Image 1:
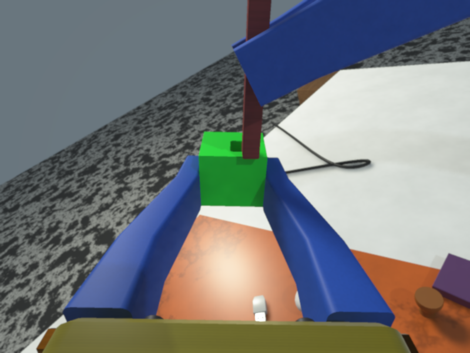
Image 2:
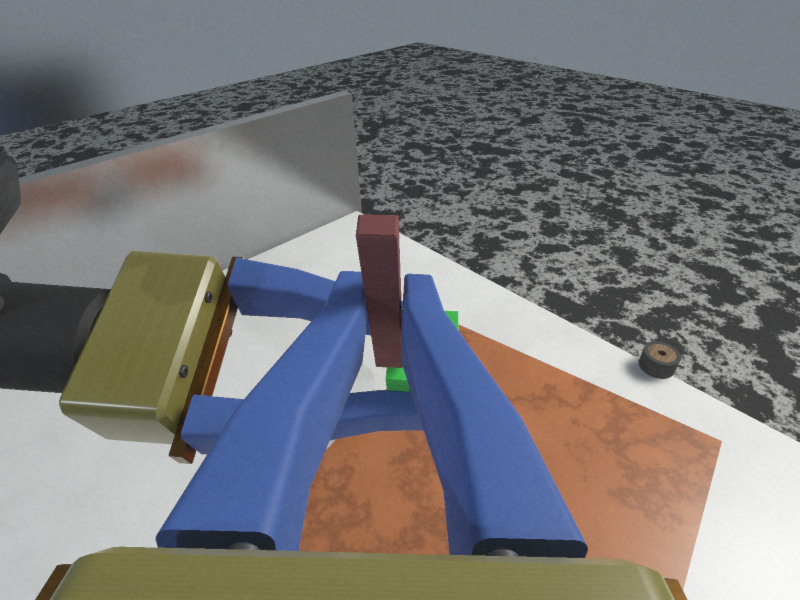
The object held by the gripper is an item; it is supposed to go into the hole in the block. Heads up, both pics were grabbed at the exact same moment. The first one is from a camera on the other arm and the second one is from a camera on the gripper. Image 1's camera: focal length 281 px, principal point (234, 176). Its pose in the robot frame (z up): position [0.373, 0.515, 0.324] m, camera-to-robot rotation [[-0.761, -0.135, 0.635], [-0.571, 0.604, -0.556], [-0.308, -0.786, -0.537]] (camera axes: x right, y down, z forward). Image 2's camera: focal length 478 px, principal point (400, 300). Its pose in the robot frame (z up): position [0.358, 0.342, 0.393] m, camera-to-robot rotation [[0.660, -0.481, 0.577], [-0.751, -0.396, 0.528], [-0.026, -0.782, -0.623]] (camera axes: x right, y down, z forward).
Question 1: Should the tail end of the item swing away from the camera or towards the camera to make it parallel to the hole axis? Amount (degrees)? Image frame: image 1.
0°

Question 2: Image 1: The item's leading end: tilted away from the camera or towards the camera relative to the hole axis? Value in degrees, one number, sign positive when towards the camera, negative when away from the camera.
0

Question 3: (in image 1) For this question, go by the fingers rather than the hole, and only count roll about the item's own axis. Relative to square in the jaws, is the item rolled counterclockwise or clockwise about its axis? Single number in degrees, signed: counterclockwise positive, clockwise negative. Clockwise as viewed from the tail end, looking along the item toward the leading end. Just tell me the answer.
-2

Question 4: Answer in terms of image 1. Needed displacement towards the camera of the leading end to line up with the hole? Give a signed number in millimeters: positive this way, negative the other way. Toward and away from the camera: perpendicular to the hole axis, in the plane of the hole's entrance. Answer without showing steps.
-10

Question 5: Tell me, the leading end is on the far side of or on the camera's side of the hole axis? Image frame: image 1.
Camera's side

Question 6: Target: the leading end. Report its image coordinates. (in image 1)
(250, 154)

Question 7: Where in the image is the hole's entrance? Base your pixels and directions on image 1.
(239, 146)

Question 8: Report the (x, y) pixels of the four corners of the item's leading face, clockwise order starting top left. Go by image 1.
(242, 149), (256, 149), (257, 159), (243, 159)

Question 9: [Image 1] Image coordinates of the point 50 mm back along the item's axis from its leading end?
(257, 32)

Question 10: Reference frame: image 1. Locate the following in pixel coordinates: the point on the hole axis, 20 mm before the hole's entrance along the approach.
(240, 106)

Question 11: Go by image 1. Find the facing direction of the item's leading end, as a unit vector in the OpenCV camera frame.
[-0.02, 0.84, 0.54]

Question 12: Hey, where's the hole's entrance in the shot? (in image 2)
(416, 350)

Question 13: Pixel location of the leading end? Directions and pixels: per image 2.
(389, 359)

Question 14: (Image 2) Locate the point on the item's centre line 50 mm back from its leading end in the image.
(382, 286)

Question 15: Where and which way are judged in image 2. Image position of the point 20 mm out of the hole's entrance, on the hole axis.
(416, 325)

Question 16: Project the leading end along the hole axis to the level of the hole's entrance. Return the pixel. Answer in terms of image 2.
(389, 360)

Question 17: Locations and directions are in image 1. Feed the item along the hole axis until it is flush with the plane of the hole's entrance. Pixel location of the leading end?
(250, 156)
